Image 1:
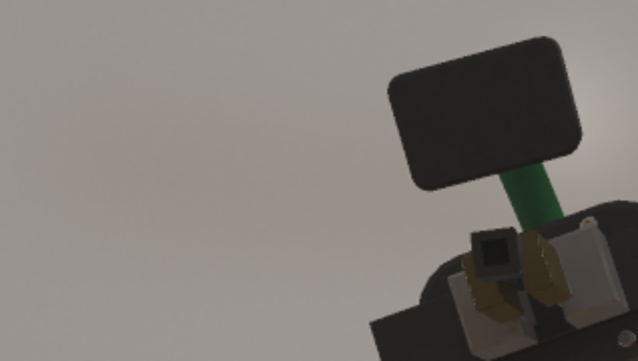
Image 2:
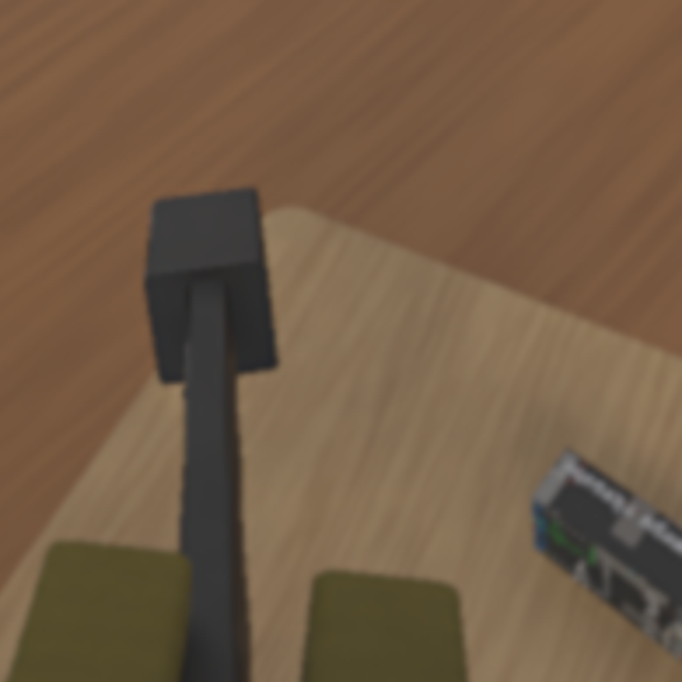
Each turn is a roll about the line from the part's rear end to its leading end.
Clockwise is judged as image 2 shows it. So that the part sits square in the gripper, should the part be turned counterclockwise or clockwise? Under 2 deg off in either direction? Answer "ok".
Clockwise

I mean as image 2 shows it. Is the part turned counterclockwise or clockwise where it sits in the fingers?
Counterclockwise

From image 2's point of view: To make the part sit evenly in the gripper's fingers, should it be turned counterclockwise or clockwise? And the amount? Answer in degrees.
Clockwise, 12 deg

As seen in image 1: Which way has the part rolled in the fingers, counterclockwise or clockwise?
Clockwise
